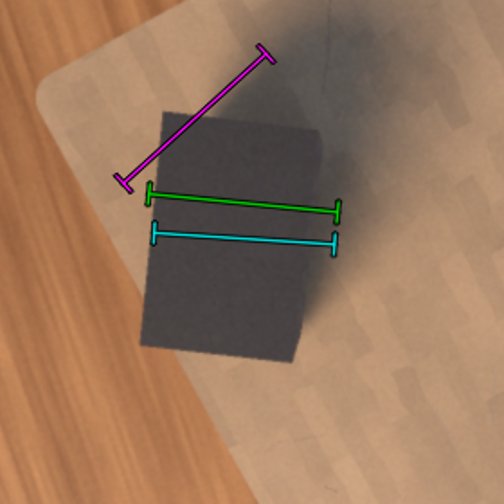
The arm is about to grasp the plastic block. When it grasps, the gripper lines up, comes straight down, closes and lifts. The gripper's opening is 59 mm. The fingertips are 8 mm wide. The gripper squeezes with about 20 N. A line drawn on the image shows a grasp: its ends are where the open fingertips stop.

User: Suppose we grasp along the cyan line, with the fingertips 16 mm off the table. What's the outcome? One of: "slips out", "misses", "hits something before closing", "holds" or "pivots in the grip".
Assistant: holds
